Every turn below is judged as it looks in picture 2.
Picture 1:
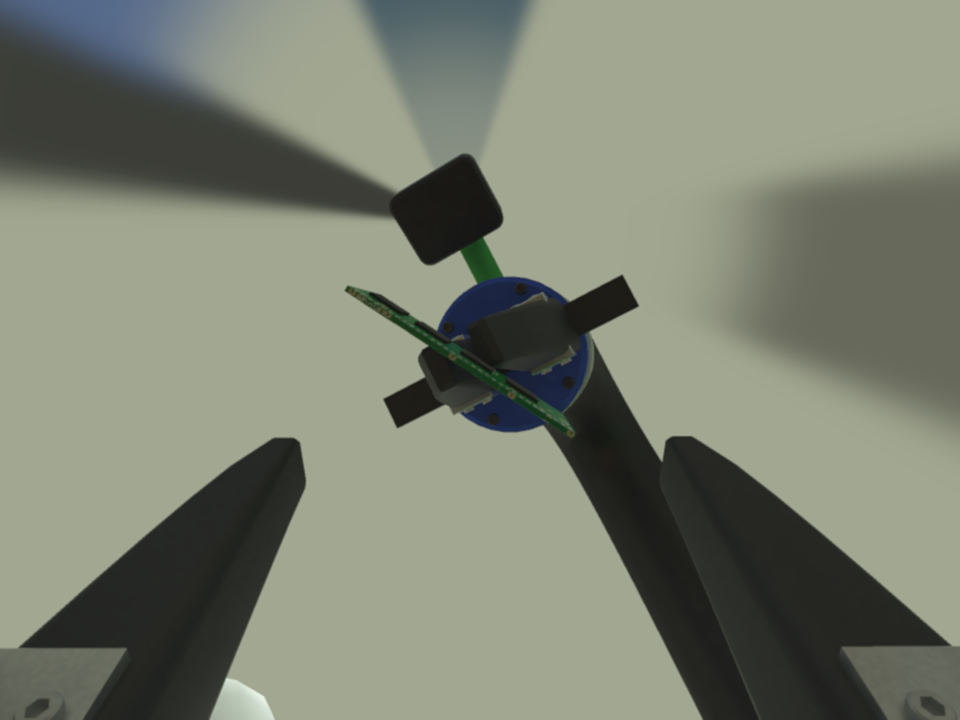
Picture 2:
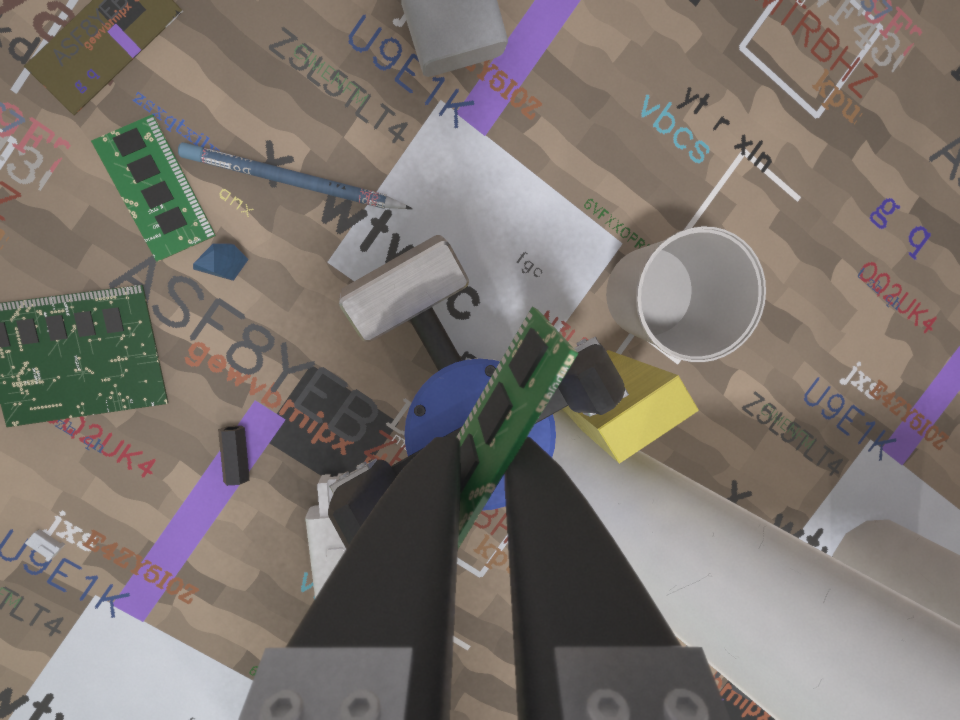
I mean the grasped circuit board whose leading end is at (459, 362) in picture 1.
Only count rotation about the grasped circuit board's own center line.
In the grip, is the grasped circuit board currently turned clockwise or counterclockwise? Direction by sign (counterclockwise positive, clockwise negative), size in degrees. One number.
-29.5

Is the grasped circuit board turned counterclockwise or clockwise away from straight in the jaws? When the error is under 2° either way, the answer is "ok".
clockwise
